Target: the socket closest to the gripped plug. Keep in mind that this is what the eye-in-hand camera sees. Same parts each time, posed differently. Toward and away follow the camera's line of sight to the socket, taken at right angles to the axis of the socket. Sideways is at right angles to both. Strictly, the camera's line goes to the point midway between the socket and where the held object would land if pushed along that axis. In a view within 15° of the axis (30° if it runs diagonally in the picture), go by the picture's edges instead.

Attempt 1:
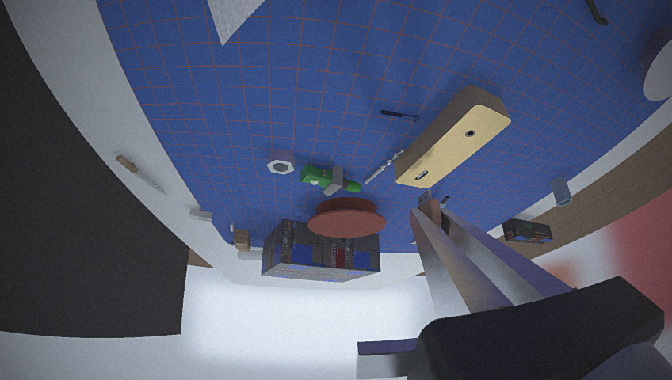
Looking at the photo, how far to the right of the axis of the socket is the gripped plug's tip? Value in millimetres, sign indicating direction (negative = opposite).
-0.2
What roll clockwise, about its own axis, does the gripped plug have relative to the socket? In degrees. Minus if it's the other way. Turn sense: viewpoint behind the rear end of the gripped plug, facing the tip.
0.0
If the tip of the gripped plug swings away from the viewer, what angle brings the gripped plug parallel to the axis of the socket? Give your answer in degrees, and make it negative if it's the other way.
0.0
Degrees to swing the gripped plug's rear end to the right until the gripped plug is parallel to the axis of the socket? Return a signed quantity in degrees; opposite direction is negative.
0.3
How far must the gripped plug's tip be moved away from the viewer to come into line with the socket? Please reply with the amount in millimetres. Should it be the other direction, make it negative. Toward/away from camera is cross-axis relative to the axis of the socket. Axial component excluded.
0.2
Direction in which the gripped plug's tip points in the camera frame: [0.00, -0.89, 0.45]

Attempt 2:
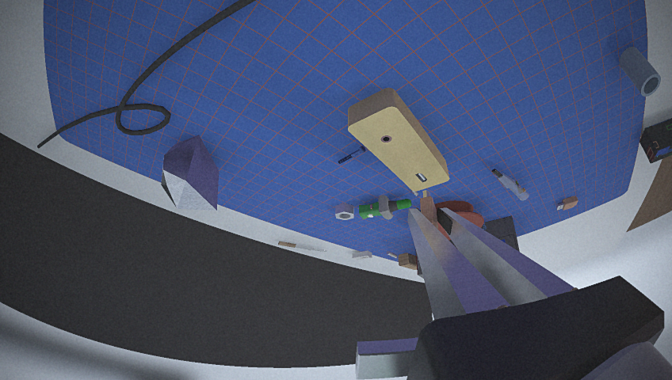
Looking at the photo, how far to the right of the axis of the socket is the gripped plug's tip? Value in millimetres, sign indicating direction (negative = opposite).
2.5
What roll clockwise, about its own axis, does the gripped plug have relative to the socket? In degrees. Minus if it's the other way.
10.2
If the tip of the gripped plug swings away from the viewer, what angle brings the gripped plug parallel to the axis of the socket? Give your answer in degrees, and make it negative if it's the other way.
-12.7
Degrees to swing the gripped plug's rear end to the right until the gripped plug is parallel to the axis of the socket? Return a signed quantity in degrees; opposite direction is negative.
2.5
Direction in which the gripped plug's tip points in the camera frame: [0.14, -0.75, 0.65]

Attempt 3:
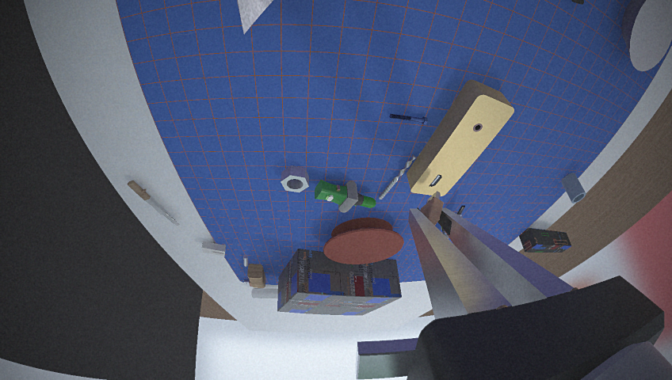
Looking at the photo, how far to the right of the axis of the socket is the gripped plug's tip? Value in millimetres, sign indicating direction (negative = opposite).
-4.7
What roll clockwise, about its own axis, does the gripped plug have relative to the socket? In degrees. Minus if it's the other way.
1.8
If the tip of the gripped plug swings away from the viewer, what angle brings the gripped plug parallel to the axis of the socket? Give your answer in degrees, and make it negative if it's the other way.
-13.8
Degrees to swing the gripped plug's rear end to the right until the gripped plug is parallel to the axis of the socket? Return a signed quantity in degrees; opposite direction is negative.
24.7
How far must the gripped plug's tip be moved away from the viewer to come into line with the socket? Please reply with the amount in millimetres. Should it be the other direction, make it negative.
-2.5
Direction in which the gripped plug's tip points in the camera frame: [0.43, -0.72, 0.55]

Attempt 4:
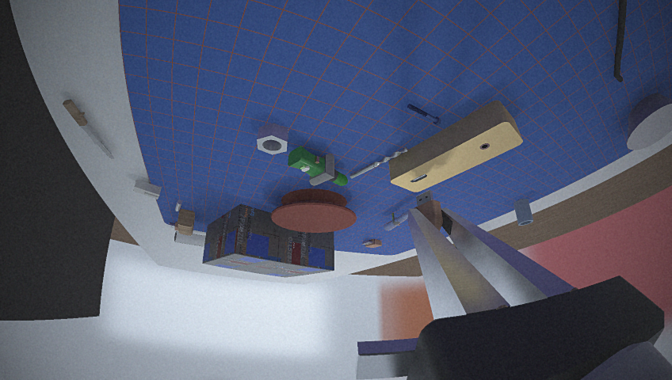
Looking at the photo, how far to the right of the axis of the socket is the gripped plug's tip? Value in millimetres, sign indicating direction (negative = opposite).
2.4
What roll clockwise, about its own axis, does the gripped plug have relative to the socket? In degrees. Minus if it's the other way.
-5.4
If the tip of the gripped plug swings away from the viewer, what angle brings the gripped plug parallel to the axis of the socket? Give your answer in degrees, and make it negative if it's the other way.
0.2
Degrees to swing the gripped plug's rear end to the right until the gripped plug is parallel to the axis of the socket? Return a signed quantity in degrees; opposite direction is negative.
-0.1
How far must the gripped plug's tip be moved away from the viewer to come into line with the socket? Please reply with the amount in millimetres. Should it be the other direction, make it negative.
-3.6
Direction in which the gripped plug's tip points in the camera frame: [-0.01, -0.91, 0.43]

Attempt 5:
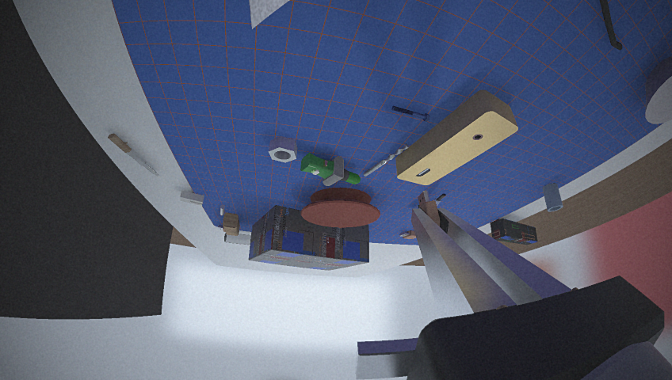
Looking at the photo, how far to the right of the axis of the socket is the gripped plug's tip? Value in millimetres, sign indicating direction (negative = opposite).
-2.4
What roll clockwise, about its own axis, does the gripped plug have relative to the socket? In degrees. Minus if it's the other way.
-23.7
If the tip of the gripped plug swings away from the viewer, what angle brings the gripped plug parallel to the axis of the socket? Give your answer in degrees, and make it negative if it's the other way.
6.6
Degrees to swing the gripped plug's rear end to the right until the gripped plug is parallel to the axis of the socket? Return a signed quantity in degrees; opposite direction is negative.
-7.1
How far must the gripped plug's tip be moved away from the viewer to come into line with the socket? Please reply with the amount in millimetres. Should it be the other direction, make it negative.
4.1
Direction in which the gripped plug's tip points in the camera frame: [-0.13, -0.93, 0.34]

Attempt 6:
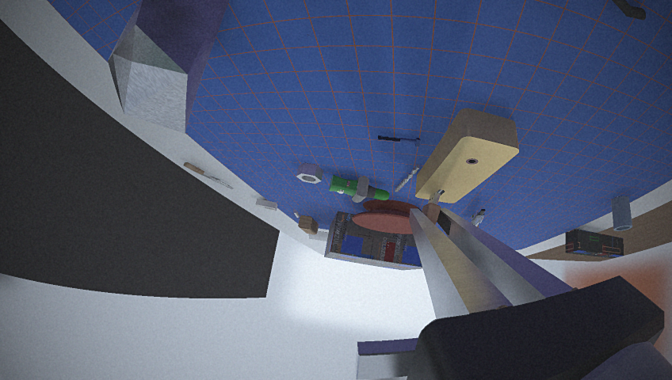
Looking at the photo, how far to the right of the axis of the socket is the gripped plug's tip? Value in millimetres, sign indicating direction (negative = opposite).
-2.8
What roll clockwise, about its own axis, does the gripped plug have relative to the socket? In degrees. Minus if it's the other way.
0.0
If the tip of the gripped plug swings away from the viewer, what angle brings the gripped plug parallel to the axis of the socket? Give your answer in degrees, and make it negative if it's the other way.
5.1
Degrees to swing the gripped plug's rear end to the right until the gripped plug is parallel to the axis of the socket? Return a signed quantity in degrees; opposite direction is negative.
13.3
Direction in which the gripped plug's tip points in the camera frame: [0.36, -0.92, 0.14]

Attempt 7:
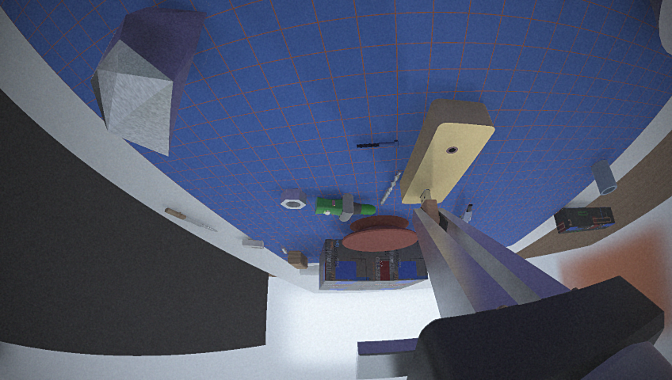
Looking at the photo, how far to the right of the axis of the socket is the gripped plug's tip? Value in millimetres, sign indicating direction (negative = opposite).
0.0
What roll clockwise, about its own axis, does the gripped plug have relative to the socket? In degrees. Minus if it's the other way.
0.0
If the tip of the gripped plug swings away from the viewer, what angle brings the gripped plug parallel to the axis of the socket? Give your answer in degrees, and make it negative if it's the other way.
0.0
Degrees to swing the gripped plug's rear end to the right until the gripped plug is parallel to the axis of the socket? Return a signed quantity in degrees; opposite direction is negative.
0.0
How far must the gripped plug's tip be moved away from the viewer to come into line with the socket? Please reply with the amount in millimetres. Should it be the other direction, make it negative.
0.0
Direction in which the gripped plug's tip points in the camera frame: [0.00, -0.89, 0.45]

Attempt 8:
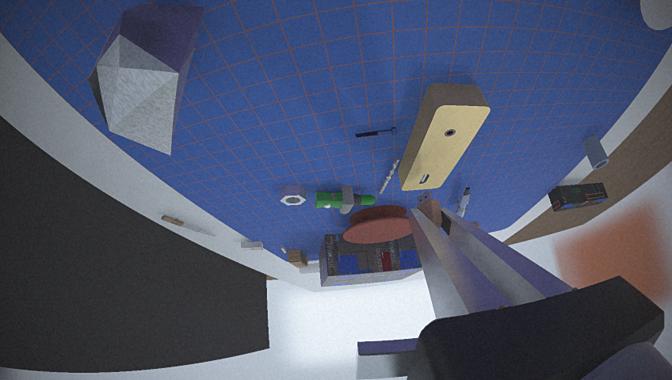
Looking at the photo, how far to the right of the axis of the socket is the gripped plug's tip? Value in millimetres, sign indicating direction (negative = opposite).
-2.6
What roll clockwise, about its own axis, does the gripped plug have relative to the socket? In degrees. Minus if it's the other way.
22.9
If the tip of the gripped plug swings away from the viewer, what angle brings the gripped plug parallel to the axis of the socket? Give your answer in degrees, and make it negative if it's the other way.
-2.2
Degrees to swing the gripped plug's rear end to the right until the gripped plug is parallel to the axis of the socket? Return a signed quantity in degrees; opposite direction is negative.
4.3
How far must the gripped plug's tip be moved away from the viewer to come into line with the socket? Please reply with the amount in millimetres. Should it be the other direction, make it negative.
-1.5
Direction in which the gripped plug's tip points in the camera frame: [0.00, -0.89, 0.45]
